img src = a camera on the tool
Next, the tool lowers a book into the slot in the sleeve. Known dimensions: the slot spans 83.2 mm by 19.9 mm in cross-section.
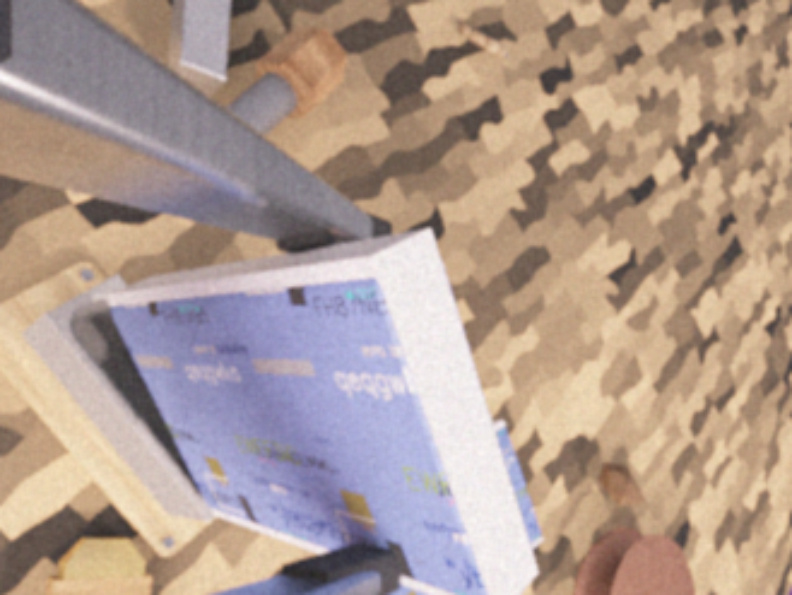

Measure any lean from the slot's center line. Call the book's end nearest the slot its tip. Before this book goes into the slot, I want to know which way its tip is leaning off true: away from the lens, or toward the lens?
Toward the lens

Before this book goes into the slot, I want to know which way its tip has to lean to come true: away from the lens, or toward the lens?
Away from the lens

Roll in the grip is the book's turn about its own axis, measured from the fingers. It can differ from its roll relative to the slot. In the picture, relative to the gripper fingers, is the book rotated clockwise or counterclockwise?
It's rotated counterclockwise.

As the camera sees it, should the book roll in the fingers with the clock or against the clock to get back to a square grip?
with the clock

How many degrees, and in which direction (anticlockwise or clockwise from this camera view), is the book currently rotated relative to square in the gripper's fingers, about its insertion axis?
28°, anticlockwise

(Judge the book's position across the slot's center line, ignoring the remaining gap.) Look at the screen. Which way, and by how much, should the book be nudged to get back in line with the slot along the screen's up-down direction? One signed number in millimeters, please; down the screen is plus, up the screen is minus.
-2 mm

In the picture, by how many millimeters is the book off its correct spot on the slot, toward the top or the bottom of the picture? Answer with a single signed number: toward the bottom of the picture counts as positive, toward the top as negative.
+2 mm

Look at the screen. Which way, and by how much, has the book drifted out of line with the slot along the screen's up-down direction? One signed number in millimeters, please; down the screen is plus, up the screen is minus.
+2 mm

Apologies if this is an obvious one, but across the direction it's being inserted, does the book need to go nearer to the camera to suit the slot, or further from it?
further

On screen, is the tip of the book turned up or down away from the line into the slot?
up

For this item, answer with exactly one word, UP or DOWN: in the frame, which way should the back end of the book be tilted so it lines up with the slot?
UP

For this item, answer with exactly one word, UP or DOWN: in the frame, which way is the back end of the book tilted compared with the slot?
DOWN

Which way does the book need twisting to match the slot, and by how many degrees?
Counterclockwise, 8°

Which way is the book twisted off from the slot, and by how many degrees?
Clockwise, 8°

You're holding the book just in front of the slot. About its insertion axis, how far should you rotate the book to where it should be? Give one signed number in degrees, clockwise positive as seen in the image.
-8°
